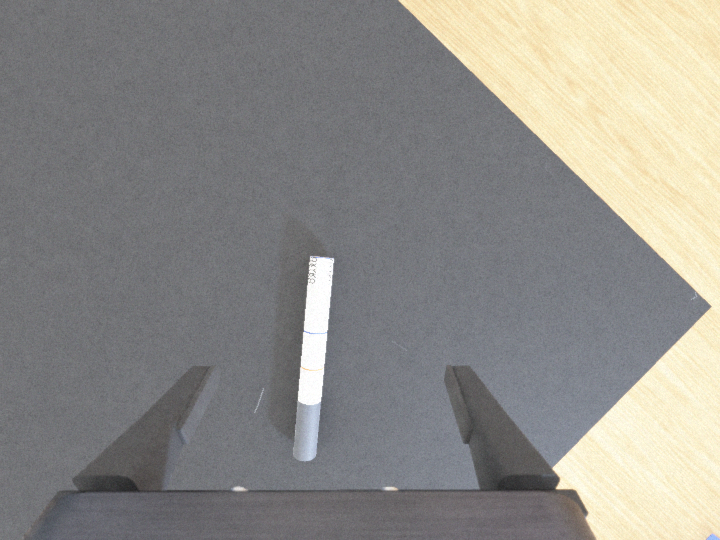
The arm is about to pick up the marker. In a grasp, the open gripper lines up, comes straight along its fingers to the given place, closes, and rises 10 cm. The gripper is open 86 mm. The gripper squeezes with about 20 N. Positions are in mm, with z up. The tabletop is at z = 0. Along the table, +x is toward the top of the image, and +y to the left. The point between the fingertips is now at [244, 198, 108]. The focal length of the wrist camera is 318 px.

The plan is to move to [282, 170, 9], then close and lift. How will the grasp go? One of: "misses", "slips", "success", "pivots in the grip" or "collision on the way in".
collision on the way in

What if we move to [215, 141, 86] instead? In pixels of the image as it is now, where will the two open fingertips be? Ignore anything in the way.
[367, 416] and [556, 416]

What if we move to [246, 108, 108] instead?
[455, 366] and [680, 366]

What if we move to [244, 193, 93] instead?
[245, 359] and [447, 359]

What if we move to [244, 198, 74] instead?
[248, 346] and [426, 346]

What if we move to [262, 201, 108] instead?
[210, 325] and [439, 325]

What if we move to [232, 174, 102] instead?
[286, 396] and [501, 396]

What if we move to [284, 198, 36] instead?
[269, 261] and [413, 261]

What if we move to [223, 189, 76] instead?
[267, 389] and [445, 389]
